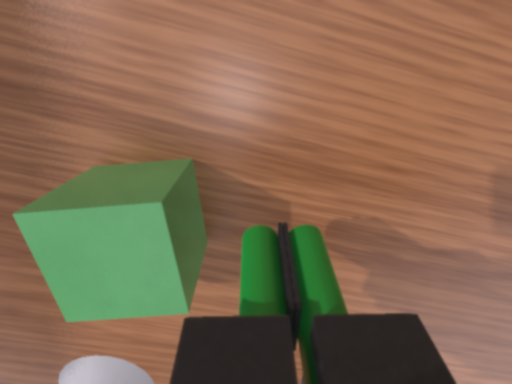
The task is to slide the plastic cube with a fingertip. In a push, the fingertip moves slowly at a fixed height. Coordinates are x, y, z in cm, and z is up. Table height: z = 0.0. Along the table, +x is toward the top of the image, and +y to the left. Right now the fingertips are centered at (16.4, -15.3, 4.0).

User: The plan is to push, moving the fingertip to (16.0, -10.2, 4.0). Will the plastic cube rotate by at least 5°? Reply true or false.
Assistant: false

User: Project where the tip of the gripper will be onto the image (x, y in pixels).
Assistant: (143, 253)

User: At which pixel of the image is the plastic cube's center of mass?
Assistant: (135, 231)

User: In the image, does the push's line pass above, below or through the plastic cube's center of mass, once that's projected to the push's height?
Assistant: Through it

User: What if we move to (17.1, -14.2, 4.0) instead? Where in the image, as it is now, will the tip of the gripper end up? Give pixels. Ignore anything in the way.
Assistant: (252, 225)

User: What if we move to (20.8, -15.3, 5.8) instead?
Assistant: (295, 132)

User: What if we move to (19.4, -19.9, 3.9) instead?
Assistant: (422, 164)

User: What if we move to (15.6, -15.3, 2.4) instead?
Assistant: (276, 237)

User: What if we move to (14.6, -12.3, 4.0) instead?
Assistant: (203, 280)
